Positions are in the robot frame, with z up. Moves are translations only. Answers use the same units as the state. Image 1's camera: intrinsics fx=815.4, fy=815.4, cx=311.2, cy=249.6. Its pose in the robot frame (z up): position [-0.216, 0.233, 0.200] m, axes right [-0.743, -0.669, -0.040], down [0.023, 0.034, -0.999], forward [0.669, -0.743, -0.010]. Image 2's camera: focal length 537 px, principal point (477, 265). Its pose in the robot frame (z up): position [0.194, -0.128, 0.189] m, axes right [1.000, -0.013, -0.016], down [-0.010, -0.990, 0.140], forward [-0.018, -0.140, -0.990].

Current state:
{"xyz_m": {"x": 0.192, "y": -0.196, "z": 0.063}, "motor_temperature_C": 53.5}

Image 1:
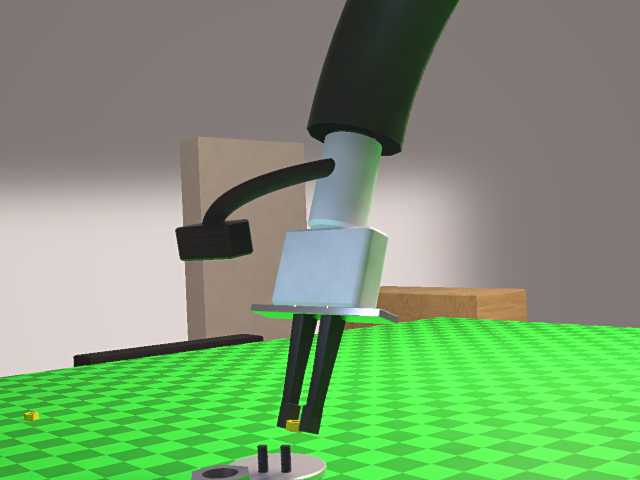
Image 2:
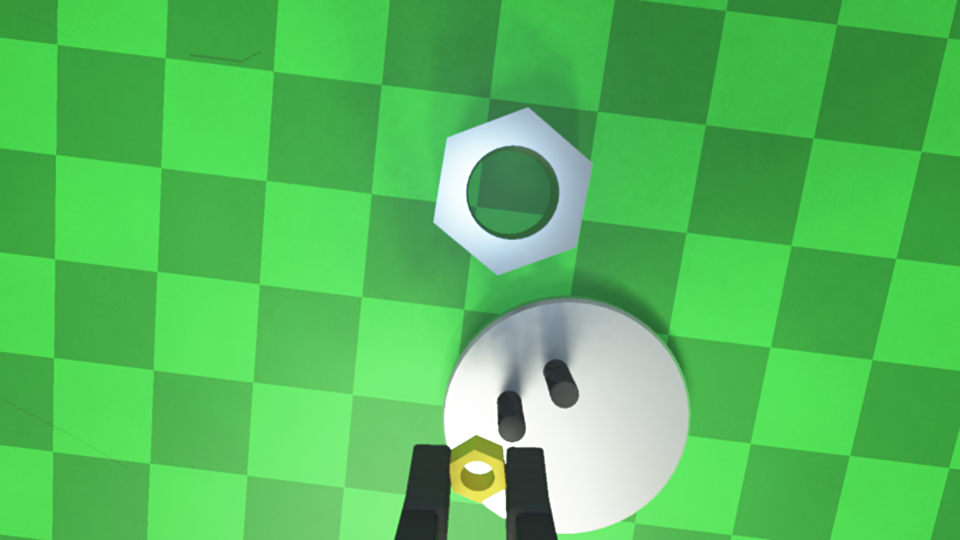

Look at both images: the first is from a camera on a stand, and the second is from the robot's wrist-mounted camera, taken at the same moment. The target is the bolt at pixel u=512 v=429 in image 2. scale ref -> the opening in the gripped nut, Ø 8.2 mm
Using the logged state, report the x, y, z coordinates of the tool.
{"x": 0.192, "y": -0.196, "z": 0.063}

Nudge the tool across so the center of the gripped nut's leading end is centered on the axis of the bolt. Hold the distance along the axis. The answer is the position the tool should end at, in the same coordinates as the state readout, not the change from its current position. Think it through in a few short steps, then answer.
Now at {"x": 0.192, "y": -0.196, "z": 0.063}
Move by {"x": 0.009, "y": 0.002, "z": 0.000}
x: 0.192 + 0.009 = 0.201
y: -0.196 + 0.002 = -0.194
z: 0.063 + 0.000 = 0.063
So: {"x": 0.201, "y": -0.194, "z": 0.063}

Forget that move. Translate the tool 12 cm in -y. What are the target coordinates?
{"x": 0.192, "y": -0.316, "z": 0.063}
